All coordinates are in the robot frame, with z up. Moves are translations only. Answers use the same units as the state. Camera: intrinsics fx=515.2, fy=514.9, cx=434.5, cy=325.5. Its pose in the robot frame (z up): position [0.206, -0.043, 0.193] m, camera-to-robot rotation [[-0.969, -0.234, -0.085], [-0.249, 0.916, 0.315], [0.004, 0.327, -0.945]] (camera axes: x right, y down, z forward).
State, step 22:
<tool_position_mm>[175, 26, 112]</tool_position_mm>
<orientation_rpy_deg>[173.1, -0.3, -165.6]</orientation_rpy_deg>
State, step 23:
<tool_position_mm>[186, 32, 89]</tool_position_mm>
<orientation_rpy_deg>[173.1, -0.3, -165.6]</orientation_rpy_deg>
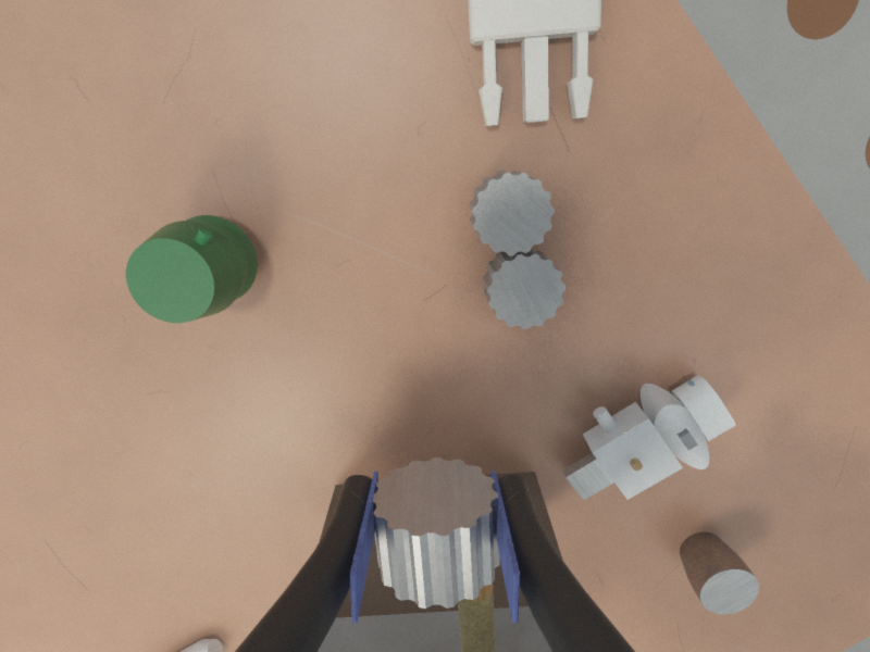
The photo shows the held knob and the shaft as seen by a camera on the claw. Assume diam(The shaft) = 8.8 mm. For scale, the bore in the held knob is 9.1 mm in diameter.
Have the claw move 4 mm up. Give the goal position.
[186, 32, 93]
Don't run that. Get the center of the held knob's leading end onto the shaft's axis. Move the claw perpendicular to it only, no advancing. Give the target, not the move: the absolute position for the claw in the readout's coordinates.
[179, 30, 86]
